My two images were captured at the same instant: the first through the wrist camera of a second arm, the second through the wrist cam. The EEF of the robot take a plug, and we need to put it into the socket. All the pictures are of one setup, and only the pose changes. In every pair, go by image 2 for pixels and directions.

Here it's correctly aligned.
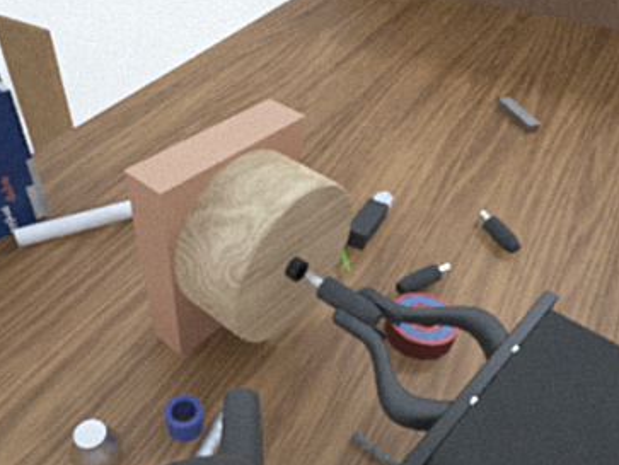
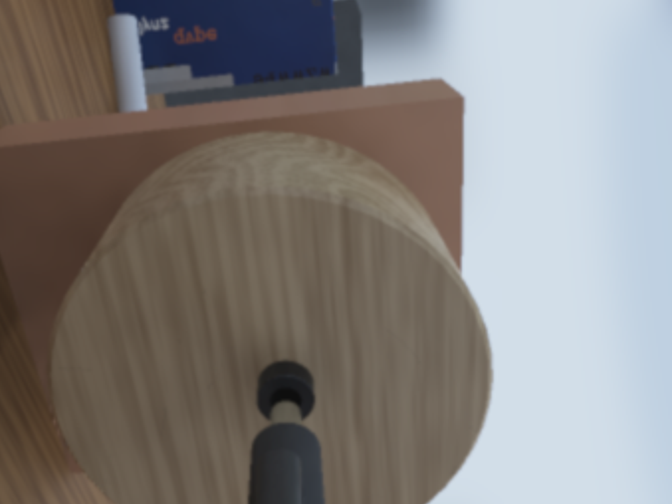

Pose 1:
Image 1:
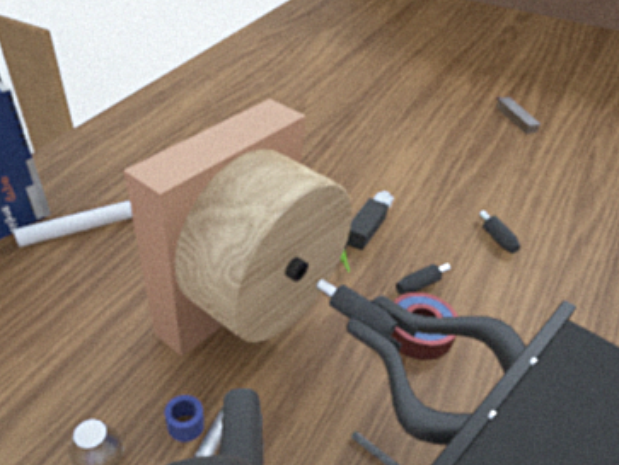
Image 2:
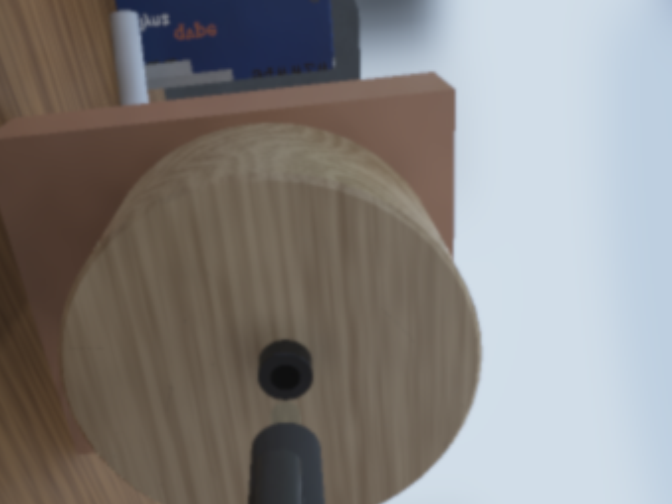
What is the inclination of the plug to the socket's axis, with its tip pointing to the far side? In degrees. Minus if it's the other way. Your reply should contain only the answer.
0
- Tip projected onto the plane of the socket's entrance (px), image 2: (285, 377)
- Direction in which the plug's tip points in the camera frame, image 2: [0.00, -0.45, 0.89]
